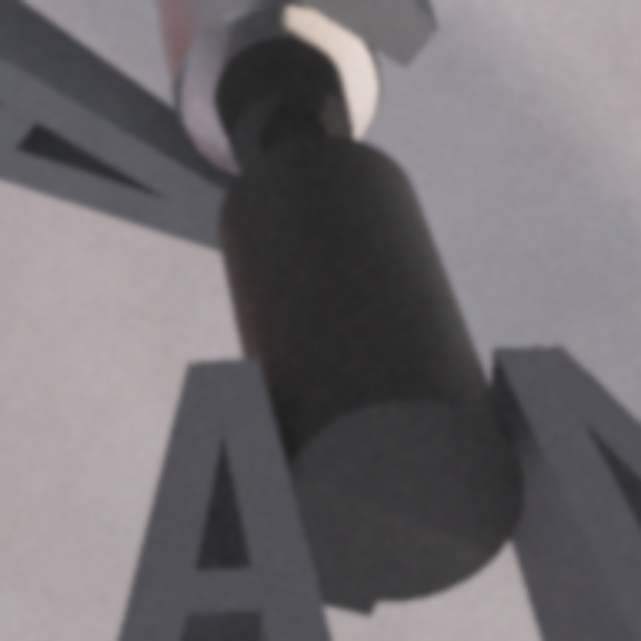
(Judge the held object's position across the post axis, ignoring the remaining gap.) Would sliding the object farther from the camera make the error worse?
No
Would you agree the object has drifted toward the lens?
Yes
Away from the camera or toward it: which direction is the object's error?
Toward the camera.
